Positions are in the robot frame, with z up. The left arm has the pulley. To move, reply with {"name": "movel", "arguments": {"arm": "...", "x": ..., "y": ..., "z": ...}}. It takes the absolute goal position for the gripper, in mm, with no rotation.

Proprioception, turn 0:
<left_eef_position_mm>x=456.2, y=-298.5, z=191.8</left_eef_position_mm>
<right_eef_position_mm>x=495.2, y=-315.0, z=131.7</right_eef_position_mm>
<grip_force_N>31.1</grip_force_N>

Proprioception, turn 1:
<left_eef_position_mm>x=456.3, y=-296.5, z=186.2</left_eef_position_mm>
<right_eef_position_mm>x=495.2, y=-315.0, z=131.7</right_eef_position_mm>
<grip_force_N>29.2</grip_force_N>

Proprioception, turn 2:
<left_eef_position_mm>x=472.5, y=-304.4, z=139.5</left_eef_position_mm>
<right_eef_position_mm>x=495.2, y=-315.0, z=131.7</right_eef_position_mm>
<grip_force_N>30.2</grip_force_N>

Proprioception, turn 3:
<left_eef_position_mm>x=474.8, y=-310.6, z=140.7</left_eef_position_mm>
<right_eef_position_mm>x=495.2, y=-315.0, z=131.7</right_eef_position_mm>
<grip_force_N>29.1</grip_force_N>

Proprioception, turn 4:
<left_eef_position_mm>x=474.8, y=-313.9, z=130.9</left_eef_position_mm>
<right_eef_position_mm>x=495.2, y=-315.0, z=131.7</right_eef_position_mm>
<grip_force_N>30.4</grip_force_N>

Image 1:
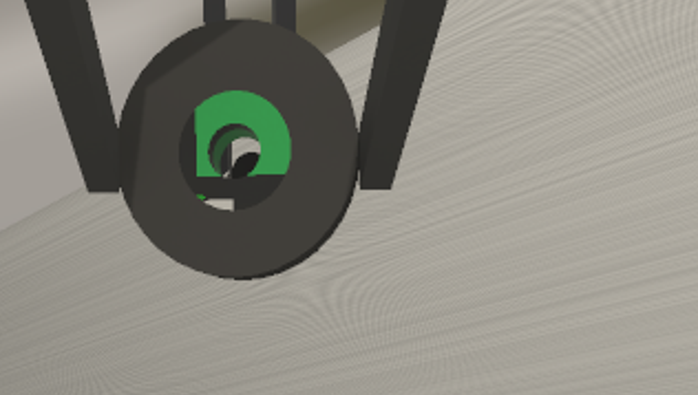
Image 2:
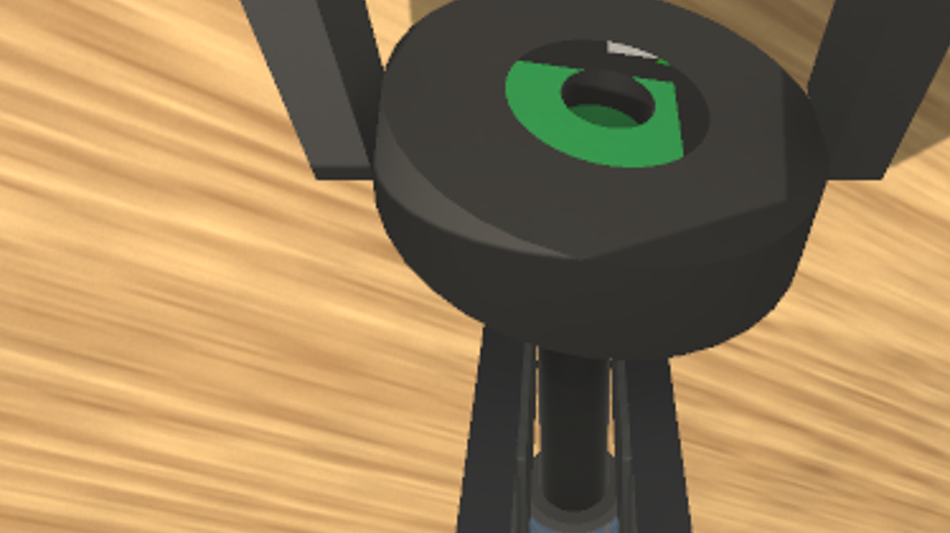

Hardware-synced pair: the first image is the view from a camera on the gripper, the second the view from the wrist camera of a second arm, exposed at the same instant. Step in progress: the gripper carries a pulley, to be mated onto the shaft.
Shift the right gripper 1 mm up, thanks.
{"name": "movel", "arguments": {"arm": "right", "x": 495.2, "y": -315.0, "z": 132.7}}
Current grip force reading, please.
30.4 N
